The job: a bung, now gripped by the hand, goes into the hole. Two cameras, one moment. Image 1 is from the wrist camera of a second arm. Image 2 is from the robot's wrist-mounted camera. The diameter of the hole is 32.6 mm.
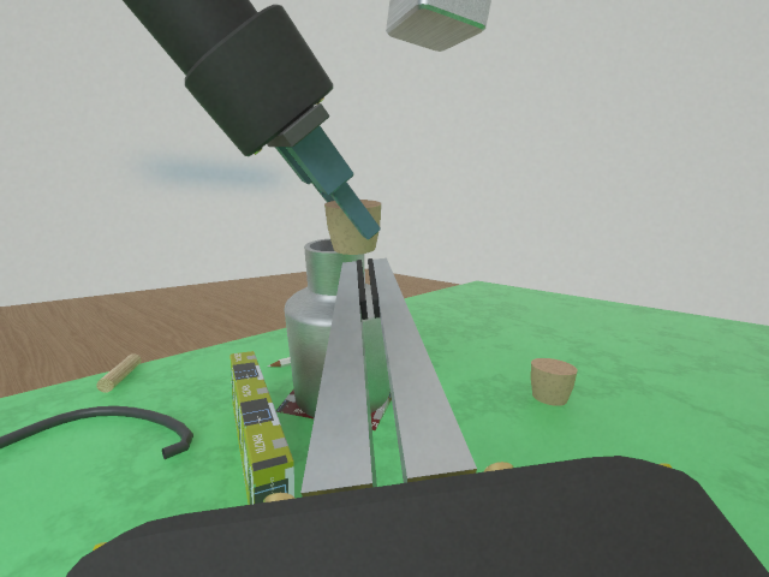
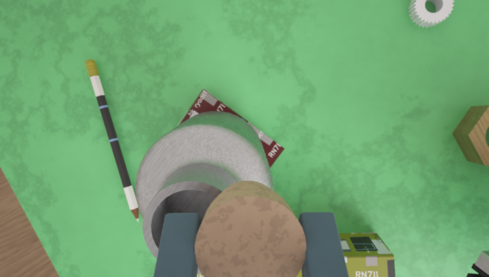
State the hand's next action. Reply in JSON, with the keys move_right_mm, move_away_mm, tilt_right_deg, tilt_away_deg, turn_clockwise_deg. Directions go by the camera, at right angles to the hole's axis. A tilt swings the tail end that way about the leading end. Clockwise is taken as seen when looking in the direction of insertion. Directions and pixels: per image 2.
{"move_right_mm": -20.5, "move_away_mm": 11.4, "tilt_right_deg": -1, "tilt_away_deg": 0, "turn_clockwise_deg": 0}
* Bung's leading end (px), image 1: x=354, y=248
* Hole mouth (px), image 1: x=334, y=244
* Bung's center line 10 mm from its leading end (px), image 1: x=354, y=232
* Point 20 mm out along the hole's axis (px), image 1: x=332, y=214
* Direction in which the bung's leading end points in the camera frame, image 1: [0.00, 0.93, 0.38]
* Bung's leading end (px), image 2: x=247, y=212
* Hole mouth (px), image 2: x=192, y=228
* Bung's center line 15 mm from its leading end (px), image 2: x=249, y=230
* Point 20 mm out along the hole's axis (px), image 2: x=182, y=256
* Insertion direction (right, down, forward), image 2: [-0.01, -0.17, 0.98]
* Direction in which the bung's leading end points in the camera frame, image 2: [-0.02, -0.18, 0.98]
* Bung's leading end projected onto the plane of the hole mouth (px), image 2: x=247, y=210
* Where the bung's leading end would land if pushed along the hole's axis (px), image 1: x=354, y=251

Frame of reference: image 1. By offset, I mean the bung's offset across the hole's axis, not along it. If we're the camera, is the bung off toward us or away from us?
toward us

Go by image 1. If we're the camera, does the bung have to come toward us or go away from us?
away from us
